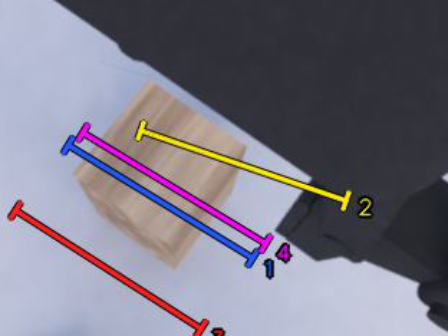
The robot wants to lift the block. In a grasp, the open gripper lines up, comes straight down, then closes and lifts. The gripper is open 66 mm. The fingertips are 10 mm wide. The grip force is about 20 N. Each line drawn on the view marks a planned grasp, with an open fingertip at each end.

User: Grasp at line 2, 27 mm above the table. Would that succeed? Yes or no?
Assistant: No
